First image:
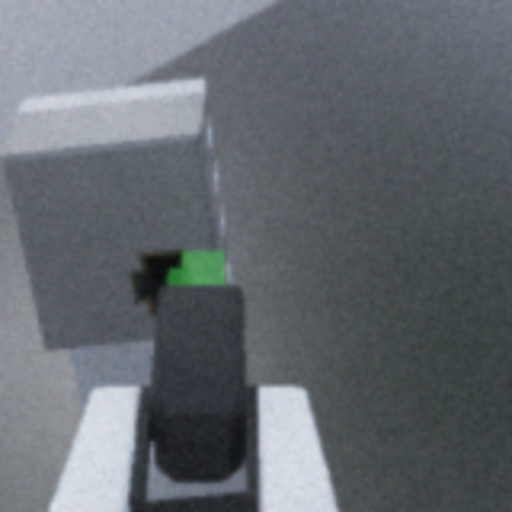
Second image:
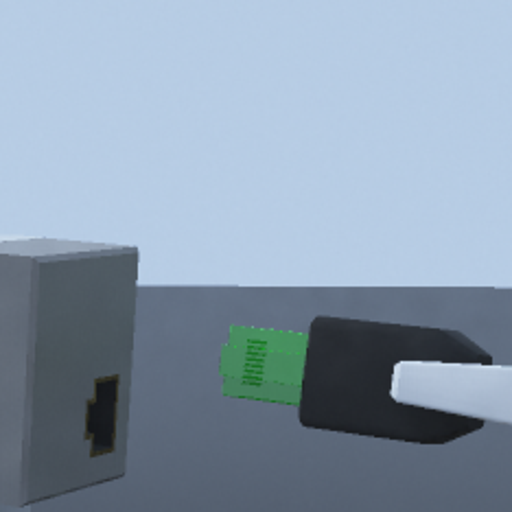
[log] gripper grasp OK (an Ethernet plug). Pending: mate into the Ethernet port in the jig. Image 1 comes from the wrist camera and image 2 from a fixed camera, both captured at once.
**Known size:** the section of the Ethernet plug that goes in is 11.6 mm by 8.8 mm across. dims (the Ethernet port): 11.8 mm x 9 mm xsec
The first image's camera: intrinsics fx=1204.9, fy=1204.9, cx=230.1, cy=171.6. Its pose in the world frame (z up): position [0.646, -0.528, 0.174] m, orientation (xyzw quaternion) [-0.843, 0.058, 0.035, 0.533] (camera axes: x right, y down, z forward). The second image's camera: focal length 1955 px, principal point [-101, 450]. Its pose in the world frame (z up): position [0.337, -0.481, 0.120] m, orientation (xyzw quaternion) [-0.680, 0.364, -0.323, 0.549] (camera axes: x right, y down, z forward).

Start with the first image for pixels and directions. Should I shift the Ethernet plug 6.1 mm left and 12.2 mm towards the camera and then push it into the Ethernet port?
Not yet. That move goes the wrong way. Twist the Ethernet plug 7° counterclockwise, as seen from its tail end. Shift the Ethernet plug 6.1 mm left and 12.2 mm away from the camera. Then guide it straight in.
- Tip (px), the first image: [204, 281]
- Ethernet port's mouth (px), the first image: [167, 283]
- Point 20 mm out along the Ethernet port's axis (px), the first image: [161, 346]
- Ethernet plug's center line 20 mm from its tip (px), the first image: [201, 352]
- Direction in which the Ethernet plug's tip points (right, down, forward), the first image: [0.00, -0.43, 0.90]
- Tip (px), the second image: [233, 360]
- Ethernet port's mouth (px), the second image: [104, 415]
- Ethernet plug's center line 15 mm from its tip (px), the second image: [318, 371]
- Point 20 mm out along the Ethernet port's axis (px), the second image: [211, 431]
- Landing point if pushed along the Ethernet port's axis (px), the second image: [132, 348]
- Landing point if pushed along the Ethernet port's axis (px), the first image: [206, 225]
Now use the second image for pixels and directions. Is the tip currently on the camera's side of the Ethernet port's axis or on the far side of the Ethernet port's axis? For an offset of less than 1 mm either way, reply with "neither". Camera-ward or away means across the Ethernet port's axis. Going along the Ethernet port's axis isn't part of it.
Far side
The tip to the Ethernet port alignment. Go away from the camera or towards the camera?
Towards
